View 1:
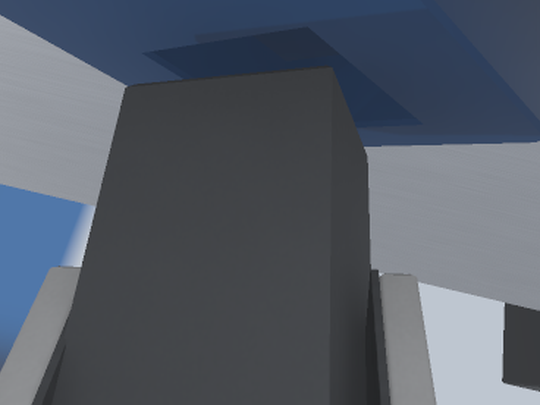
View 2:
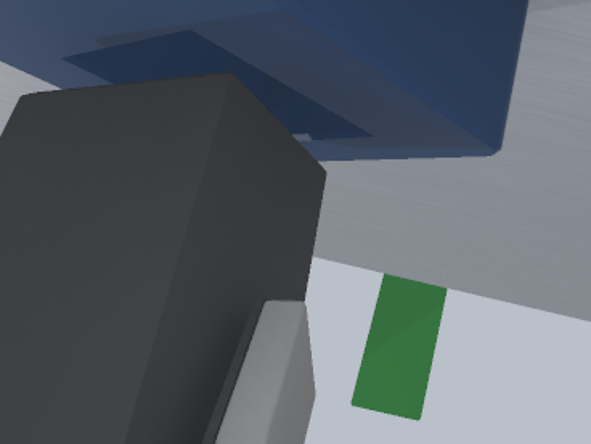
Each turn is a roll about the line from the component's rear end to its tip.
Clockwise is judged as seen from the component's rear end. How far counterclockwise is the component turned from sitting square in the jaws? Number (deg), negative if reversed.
14

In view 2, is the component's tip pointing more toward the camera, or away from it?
away
